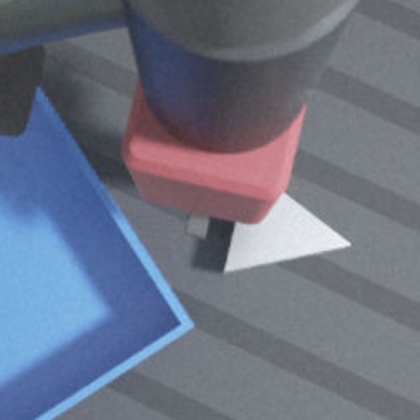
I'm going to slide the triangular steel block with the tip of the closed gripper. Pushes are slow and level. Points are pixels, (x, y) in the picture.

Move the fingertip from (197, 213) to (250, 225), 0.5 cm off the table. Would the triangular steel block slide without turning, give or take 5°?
Yes.
